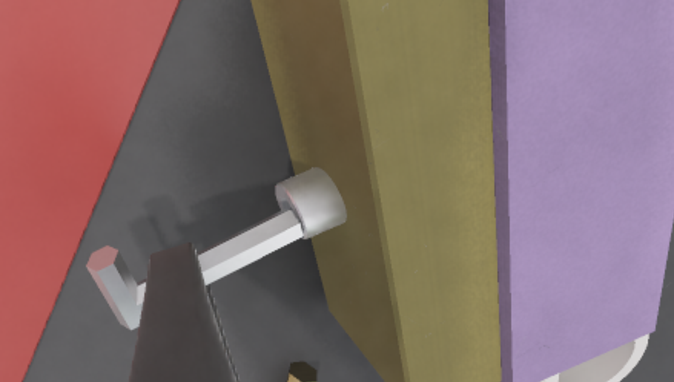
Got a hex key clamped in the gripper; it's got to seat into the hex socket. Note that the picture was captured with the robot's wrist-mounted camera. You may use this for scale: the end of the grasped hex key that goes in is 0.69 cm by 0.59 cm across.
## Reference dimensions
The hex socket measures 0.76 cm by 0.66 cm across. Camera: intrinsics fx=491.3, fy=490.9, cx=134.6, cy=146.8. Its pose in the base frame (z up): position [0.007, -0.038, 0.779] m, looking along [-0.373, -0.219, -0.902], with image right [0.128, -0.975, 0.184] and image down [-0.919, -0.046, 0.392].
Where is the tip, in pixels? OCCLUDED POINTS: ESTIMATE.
[295, 221]
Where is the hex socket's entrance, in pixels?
[289, 211]
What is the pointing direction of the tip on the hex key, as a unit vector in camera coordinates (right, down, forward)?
[0.90, -0.44, 0.05]
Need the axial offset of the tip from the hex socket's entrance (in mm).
0.3 mm
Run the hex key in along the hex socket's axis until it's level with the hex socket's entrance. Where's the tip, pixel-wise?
[297, 220]
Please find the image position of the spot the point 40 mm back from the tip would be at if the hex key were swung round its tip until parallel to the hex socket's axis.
[117, 297]
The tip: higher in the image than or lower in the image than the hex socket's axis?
Lower
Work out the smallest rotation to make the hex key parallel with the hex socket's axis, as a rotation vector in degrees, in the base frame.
[-2, -1, -2]
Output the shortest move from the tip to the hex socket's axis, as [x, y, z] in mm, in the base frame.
[0.1, 0.1, -3.4]
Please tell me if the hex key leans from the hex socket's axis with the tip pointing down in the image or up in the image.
Up
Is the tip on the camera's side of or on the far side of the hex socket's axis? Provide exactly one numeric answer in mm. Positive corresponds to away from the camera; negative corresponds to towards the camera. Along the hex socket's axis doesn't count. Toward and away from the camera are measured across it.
-2.5
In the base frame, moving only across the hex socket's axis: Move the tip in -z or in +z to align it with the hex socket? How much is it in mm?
-z, 3.4 mm
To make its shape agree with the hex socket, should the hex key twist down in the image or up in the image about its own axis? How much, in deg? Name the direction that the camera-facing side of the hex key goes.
Up, 0.8 degrees
